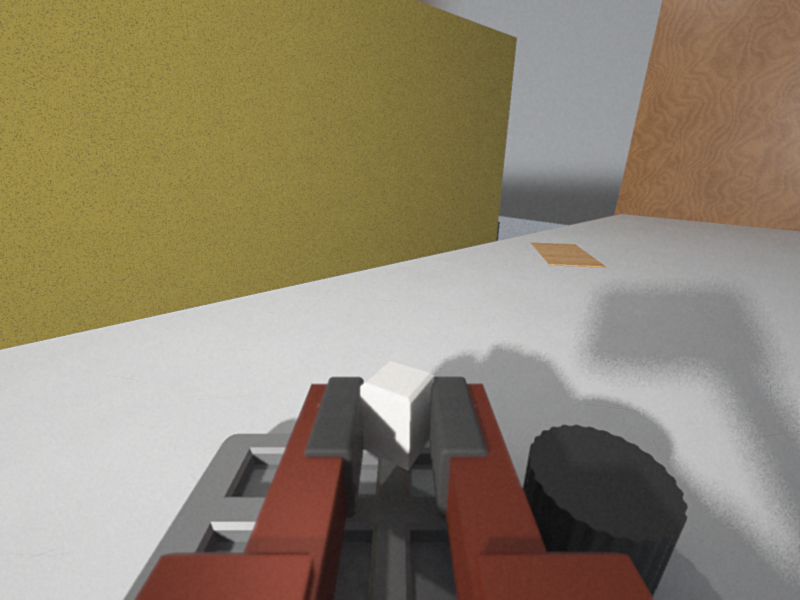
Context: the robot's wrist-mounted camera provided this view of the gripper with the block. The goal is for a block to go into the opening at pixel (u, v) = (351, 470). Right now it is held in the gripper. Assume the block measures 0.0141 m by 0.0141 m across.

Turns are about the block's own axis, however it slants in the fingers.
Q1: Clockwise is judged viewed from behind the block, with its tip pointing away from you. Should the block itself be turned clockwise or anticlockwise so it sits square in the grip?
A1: Anticlockwise
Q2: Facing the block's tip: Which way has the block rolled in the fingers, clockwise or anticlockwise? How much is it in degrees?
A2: Anticlockwise, 30°
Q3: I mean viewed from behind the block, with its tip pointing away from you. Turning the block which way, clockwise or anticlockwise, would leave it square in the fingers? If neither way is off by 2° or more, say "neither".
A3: Anticlockwise
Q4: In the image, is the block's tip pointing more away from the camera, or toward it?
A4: Away
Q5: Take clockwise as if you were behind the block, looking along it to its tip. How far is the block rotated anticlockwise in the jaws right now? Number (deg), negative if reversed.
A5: -30
